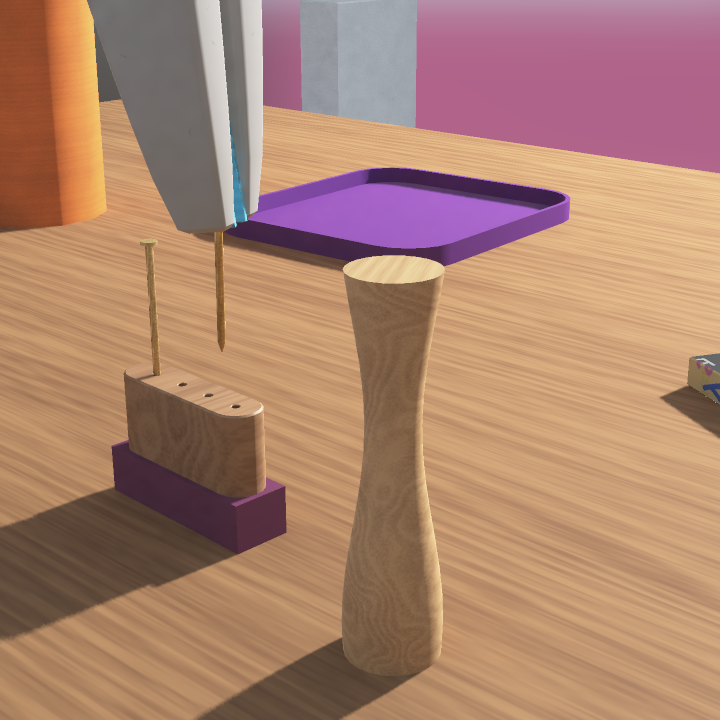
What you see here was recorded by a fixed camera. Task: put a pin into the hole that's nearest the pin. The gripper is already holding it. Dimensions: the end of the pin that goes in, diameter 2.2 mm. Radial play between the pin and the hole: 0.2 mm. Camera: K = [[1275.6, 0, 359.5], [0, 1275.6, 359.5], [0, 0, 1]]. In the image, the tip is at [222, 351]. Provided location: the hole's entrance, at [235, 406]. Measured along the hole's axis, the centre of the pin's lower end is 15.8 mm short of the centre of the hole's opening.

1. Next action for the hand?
Swing the pin's top 11 degrees to the far side, pivoting on its tip. Shift the pin 3 mm right and 1 mm to the near side. Then slide it straight in.
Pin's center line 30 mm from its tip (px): [219, 253]
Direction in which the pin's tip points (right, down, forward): [-0.03, 0.86, 0.51]
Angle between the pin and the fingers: 16 degrees
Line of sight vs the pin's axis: 60 degrees
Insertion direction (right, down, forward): [0.00, 0.94, 0.34]
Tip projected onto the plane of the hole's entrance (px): [224, 405]
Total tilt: 11 degrees
